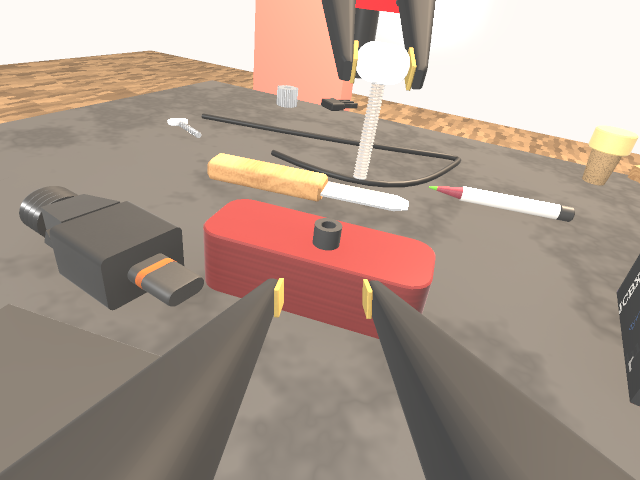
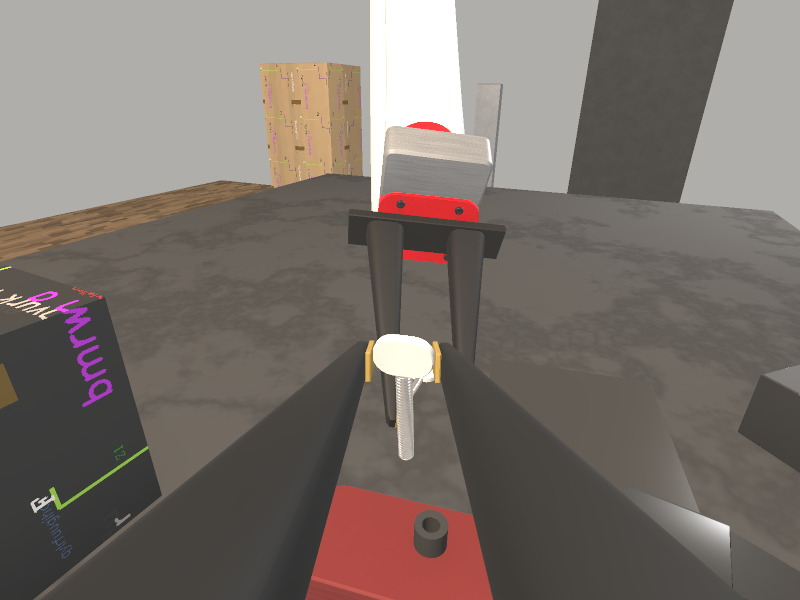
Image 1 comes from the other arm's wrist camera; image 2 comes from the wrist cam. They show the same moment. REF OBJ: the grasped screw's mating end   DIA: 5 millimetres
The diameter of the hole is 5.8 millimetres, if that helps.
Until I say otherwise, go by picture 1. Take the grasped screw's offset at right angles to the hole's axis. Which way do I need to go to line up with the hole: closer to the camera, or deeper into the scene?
Deeper into the scene.
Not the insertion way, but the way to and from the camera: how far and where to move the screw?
5.2 mm farther from the camera
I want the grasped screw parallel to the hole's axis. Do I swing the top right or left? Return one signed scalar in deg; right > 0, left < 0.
-2
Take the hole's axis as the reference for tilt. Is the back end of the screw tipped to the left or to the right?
right
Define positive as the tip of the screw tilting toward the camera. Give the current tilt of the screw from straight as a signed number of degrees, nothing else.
5
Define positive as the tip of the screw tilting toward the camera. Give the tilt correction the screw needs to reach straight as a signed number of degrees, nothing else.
-5
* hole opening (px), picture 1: (328, 224)
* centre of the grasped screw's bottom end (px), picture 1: (359, 177)
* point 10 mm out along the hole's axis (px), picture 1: (331, 202)
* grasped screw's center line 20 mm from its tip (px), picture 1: (371, 121)
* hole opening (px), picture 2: (431, 524)
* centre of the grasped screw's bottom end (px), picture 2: (406, 454)
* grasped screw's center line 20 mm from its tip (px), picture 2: (404, 406)
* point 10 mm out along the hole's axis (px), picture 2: (432, 502)
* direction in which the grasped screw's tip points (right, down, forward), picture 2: [0.03, 0.87, 0.49]
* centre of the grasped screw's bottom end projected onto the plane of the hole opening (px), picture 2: (405, 508)
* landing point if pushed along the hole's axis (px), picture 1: (349, 234)
